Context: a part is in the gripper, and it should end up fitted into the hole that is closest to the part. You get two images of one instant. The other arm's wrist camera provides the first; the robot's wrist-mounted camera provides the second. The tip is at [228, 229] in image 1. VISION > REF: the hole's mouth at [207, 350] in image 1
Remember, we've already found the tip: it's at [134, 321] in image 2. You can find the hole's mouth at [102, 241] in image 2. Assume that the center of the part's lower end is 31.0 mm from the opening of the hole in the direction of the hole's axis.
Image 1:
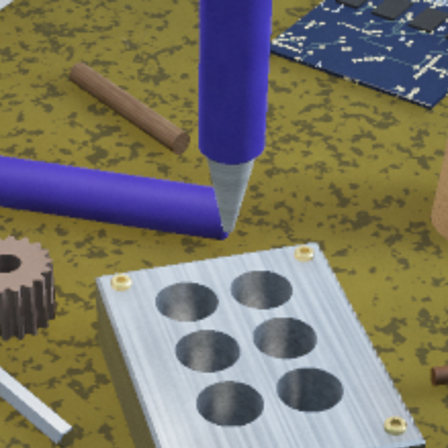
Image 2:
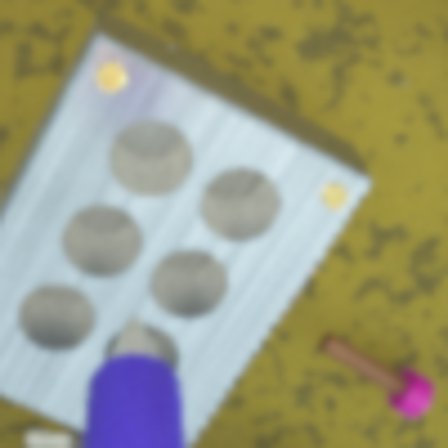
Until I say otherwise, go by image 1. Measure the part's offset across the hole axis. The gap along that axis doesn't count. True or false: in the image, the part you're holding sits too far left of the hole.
False
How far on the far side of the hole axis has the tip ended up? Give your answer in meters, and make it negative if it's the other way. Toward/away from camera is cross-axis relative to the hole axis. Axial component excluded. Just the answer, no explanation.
0.005
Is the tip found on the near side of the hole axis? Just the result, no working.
No
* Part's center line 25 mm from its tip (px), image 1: [231, 129]
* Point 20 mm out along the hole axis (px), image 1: [209, 282]
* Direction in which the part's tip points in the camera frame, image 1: [-0.01, 0.65, 0.76]
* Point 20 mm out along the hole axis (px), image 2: [99, 291]
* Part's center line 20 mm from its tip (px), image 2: [134, 388]
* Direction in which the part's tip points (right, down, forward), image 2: [0.00, -0.45, 0.89]
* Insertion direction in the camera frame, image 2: [0.00, -0.45, 0.89]
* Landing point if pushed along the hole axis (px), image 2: [134, 239]
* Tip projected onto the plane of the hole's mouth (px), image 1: [224, 338]
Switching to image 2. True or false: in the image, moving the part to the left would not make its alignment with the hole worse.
True
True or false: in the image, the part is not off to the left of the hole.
True
